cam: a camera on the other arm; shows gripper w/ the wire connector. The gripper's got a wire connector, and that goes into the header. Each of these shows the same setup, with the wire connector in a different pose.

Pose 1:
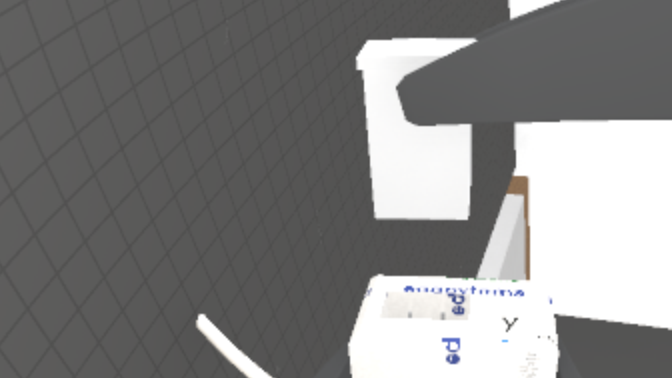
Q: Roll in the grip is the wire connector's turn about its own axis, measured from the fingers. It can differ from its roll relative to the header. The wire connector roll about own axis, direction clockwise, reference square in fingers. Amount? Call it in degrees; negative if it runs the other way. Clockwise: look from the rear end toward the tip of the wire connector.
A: 0

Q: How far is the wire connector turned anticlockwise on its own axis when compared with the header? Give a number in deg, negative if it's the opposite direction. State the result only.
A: 0

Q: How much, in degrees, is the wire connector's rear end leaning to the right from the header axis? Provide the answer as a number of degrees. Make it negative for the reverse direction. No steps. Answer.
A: -1

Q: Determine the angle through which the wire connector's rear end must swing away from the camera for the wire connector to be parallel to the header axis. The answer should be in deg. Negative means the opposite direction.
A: +8
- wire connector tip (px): (424, 206)
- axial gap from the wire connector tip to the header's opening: 18.3 mm

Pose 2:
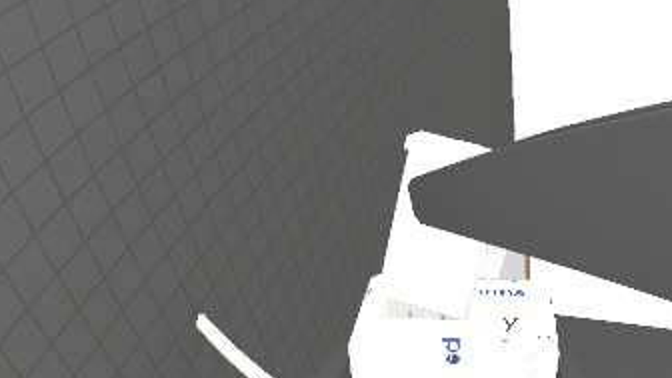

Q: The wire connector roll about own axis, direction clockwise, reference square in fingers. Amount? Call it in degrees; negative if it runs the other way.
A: -27

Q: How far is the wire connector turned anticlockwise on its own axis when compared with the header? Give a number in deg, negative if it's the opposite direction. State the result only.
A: -9

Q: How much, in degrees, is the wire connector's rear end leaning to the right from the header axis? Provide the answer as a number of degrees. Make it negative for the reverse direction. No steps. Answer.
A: +13

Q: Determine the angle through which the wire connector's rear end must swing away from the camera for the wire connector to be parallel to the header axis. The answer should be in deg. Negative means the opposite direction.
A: -8
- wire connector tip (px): (425, 299)
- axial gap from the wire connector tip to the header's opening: 2.2 mm

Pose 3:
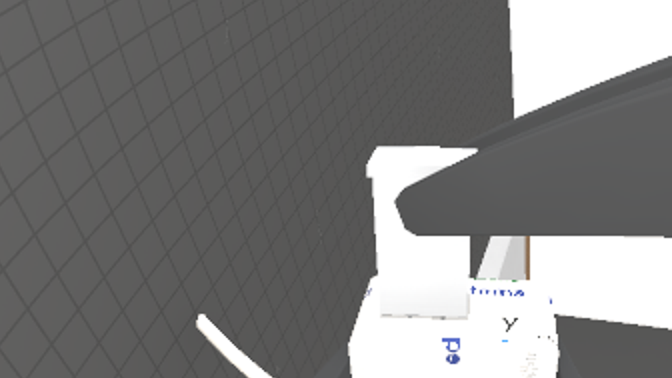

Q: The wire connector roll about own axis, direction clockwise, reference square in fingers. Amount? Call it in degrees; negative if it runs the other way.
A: -11

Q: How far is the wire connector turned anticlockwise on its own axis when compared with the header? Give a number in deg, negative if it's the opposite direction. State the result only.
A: 0

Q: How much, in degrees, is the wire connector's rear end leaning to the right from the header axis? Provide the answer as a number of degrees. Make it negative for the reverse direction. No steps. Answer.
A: 0

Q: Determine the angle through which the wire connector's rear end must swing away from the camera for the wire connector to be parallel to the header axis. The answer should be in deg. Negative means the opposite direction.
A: 0
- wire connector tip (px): (425, 304)
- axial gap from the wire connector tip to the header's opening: 0.2 mm

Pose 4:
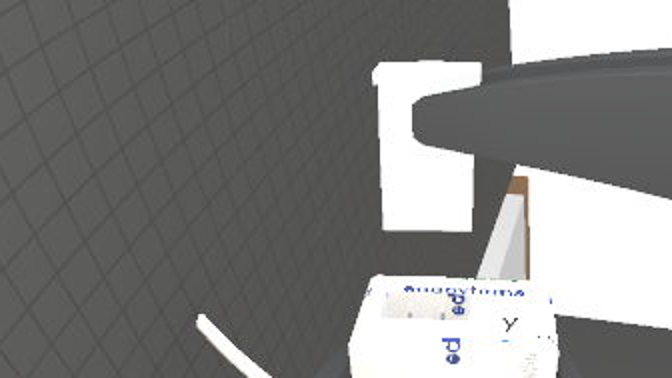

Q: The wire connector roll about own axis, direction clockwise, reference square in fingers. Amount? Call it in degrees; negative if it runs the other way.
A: -1

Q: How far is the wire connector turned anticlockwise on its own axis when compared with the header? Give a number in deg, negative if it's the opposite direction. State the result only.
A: +1

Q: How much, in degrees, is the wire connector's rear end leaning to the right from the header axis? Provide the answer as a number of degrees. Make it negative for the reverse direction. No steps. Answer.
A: 0

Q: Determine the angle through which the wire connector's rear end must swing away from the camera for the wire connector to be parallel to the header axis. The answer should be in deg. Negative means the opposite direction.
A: 0
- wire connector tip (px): (429, 221)
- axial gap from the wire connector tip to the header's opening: 13.6 mm

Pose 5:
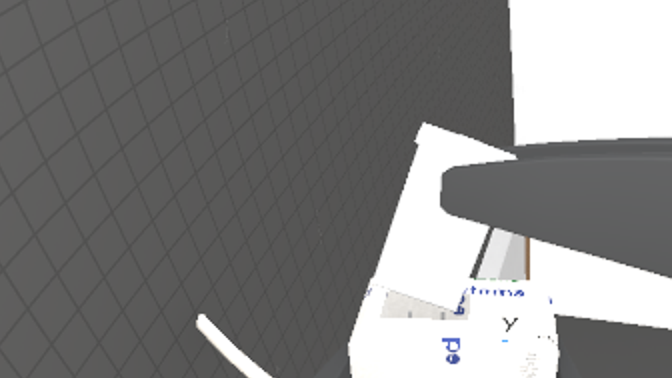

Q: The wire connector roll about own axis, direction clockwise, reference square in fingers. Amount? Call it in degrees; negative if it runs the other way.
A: 0

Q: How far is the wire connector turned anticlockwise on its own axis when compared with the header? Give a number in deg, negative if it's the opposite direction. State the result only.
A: 0

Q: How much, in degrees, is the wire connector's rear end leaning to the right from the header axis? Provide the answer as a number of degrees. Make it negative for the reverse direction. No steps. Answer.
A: +20

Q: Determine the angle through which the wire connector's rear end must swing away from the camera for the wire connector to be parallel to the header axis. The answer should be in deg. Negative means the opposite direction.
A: -6
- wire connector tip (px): (415, 289)
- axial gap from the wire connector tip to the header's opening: 3.0 mm

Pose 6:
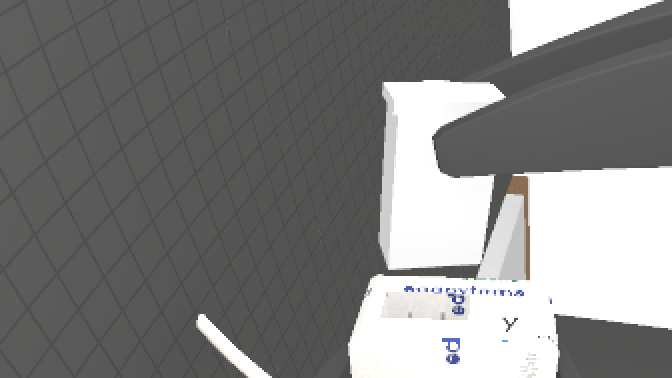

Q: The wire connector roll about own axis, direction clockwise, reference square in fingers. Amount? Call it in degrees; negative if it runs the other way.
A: 0

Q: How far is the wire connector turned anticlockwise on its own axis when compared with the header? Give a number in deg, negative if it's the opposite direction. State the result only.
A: +19

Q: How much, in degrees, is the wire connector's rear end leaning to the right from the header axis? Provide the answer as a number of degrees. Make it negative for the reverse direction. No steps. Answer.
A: +5

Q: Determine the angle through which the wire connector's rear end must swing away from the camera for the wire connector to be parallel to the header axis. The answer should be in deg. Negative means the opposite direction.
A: +5
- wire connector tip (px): (429, 253)
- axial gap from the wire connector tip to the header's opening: 12.4 mm

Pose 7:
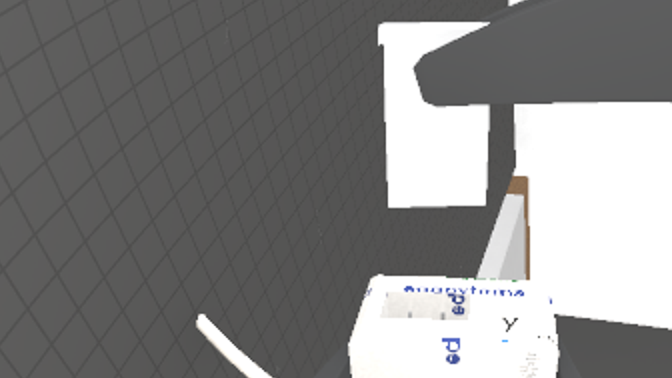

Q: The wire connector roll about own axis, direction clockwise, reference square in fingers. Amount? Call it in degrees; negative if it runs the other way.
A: -8

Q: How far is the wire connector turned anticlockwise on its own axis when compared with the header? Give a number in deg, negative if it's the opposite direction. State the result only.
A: +8

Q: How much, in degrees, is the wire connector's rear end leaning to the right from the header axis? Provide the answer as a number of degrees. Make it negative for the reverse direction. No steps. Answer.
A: 0

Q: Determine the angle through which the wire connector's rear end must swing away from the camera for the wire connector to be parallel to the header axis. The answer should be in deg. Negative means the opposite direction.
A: 0
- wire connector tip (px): (435, 197)
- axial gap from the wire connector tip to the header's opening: 21.2 mm
